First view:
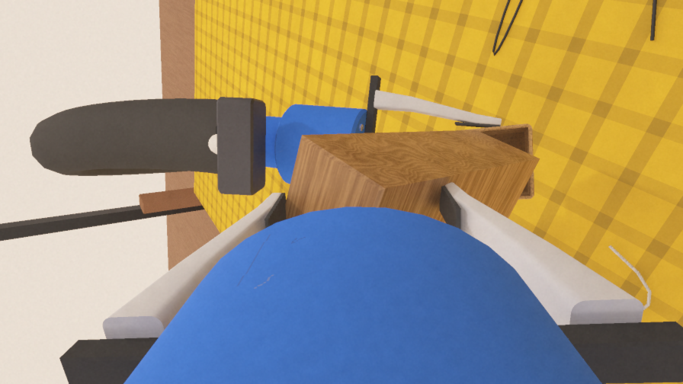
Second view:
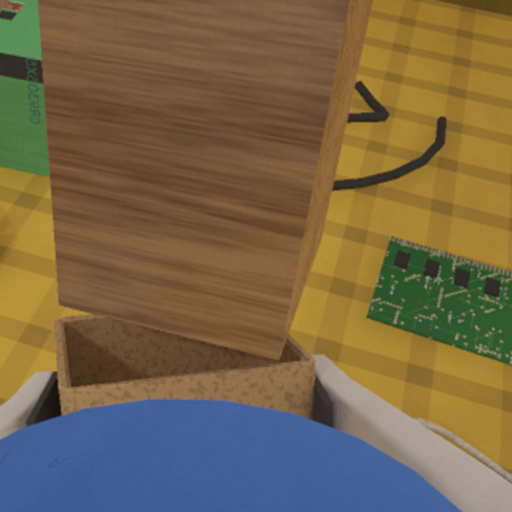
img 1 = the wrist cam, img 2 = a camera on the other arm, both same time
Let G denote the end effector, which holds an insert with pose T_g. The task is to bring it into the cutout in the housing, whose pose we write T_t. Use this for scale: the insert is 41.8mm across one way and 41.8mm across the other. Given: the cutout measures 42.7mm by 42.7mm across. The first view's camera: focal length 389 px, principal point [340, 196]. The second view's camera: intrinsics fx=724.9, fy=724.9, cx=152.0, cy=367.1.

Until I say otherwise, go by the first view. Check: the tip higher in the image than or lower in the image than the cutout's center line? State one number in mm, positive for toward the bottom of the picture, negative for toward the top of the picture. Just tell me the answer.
6.5
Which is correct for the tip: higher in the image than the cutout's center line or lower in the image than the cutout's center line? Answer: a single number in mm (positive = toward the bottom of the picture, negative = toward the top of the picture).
6.5
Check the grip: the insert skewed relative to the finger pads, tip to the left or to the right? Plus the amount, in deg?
40.5° right
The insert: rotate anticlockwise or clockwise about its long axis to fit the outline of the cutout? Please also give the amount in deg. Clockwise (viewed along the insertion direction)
28.7° anticlockwise
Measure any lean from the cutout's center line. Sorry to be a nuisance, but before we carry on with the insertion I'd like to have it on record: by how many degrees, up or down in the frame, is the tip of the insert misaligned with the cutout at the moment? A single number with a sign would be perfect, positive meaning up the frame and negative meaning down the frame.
+3.7°
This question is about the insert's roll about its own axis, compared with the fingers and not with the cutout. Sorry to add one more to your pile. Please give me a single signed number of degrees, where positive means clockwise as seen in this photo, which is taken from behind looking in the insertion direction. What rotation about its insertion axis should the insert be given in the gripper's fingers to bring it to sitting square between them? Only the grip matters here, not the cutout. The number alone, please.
-26.9
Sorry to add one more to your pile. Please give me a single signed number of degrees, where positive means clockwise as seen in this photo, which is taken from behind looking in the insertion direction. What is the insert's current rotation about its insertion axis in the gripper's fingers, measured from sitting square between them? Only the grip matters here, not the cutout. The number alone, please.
26.9
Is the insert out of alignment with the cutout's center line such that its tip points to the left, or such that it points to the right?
Right
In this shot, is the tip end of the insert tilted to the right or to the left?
It's tilted to the right.
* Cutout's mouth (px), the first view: [492, 163]
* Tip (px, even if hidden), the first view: [491, 174]
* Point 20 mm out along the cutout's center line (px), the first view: [491, 164]
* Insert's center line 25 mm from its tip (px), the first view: [473, 178]
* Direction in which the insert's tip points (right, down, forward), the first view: [0.70, -0.13, 0.70]
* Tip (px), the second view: [198, 275]
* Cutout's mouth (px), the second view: [169, 336]
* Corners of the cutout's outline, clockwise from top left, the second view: [62, 319], [243, 300], [304, 358], [70, 386]
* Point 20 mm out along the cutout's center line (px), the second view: [164, 240]
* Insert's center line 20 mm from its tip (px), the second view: [206, 184]
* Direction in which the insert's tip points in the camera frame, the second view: [-0.03, 0.74, 0.67]
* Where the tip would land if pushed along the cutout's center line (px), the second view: [201, 333]
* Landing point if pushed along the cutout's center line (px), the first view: [492, 174]
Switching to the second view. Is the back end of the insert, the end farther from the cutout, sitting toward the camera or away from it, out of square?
Toward the camera
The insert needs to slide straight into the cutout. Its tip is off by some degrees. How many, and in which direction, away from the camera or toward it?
21.3 degrees, away from the camera.
